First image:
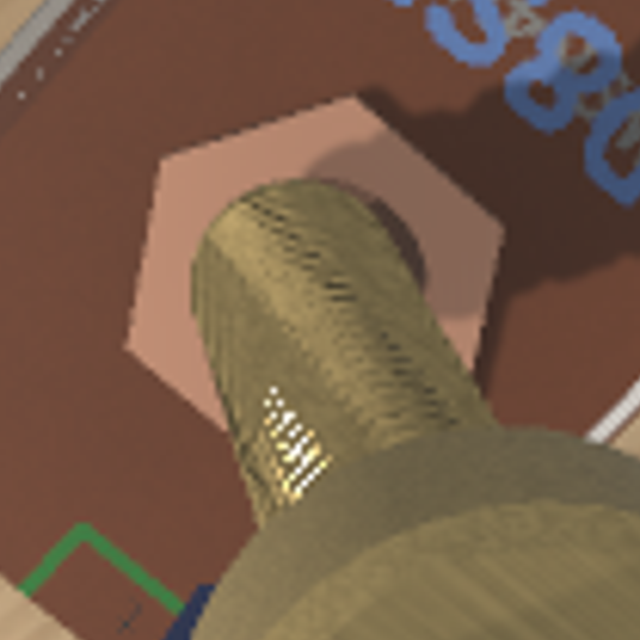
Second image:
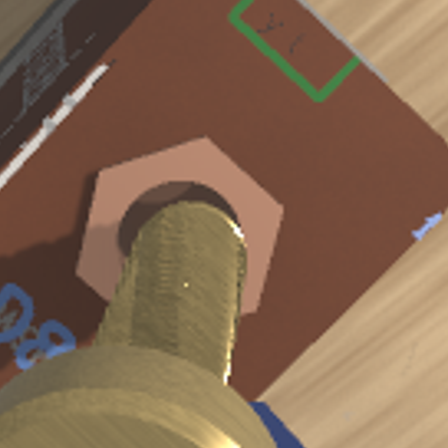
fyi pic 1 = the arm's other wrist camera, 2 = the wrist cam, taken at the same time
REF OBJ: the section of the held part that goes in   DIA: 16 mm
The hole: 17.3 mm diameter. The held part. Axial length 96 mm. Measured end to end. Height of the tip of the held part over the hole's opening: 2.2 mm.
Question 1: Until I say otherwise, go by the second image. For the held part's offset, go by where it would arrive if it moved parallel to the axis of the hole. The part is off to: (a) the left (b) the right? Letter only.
b

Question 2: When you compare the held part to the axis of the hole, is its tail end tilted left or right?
Left

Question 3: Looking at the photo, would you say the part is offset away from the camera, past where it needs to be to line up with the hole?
Yes
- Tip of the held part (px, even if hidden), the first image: x=292, y=279
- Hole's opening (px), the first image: x=313, y=289
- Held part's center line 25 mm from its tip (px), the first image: x=334, y=377
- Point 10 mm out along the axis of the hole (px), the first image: x=307, y=327
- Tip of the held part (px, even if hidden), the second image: x=190, y=255
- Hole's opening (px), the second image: x=179, y=241
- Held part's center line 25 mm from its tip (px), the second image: x=175, y=310
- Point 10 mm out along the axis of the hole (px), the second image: x=184, y=261
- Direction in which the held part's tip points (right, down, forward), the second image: [0.20, -0.35, 0.92]
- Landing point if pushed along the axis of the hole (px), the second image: x=189, y=251
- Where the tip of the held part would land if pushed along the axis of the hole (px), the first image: x=293, y=271
